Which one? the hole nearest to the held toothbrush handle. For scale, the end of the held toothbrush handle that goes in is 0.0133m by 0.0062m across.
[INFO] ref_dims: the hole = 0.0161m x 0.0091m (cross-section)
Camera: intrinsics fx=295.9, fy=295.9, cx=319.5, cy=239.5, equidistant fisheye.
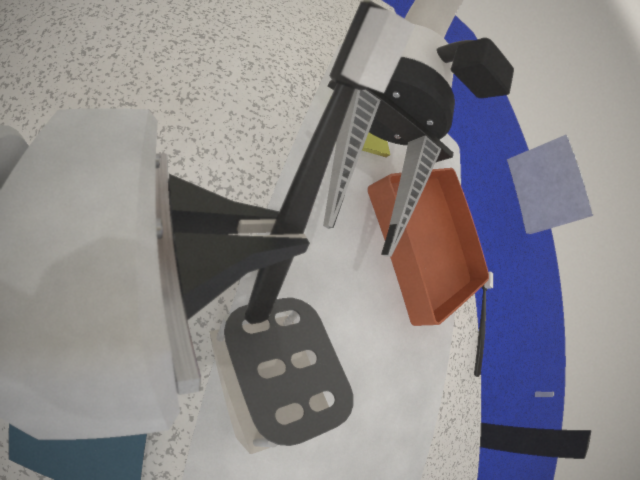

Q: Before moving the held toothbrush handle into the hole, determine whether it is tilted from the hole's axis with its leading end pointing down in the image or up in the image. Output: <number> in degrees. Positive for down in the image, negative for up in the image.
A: +10
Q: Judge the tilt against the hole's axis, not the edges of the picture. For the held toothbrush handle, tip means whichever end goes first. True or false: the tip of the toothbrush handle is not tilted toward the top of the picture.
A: True
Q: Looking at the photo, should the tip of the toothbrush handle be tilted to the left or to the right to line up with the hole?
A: To the left.
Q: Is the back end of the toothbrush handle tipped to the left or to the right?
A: left
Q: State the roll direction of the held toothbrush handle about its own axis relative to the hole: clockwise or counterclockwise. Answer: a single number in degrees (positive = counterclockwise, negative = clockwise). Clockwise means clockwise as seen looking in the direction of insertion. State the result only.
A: -2
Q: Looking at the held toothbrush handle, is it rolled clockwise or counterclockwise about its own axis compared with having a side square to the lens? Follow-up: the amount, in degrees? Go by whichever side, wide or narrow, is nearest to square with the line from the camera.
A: 34 deg counterclockwise
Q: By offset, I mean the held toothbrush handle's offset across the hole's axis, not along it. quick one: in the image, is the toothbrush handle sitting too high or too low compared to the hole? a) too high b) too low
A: b
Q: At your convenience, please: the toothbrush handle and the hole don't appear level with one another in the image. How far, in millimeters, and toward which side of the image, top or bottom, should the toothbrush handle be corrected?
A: Toward the top, 1.0 mm
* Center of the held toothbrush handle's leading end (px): [255, 320]
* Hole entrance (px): [256, 324]
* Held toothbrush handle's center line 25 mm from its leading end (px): [265, 291]
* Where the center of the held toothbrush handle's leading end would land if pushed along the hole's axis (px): [252, 325]
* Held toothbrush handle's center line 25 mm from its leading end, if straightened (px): [268, 299]
